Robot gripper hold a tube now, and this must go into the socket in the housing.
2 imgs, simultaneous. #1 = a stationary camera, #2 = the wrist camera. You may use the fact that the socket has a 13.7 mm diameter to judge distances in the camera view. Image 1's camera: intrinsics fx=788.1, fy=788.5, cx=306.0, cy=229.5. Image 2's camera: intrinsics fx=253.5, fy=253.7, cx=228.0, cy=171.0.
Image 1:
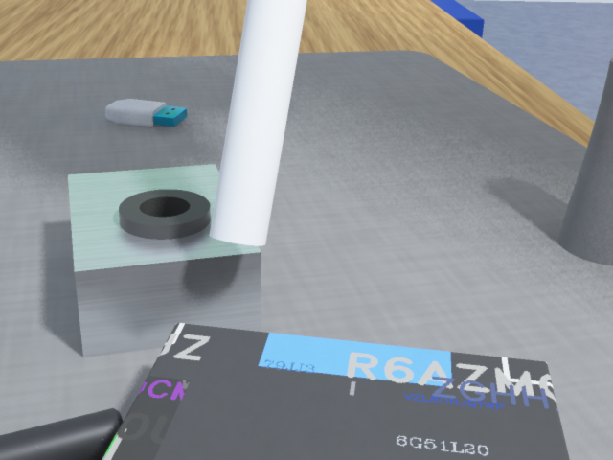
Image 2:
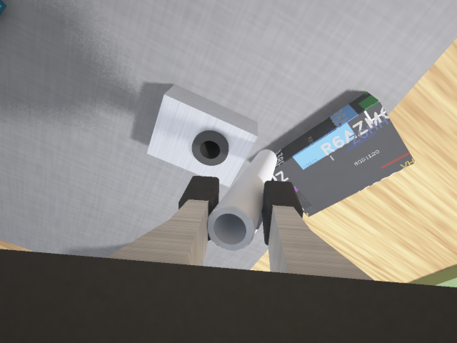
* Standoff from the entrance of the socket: 5.4 mm
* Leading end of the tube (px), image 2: (266, 159)
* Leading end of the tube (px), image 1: (237, 239)
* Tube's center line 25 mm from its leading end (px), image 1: (255, 134)
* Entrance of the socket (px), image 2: (209, 150)
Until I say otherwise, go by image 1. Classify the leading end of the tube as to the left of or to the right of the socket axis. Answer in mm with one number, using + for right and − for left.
18.0
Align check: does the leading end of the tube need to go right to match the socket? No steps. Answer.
No
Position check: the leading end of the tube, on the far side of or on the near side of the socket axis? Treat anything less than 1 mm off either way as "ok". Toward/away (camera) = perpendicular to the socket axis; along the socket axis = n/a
Near side
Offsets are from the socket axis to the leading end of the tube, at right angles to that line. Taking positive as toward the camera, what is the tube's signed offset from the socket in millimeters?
+32.7 mm
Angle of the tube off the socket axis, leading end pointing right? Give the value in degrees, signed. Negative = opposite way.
-11
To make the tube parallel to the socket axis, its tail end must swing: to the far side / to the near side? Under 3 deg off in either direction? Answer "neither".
Near side
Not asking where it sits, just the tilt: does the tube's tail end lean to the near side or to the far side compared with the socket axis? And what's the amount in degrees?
Far side, 18 deg
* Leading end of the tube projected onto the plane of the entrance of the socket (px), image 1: (237, 260)
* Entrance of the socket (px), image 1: (164, 206)
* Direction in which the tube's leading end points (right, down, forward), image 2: [0.24, -0.23, 0.94]
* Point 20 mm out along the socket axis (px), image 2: (205, 165)
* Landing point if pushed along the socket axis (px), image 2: (266, 155)
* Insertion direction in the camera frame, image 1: [-0.03, 0.90, 0.43]
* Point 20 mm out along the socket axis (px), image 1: (161, 136)
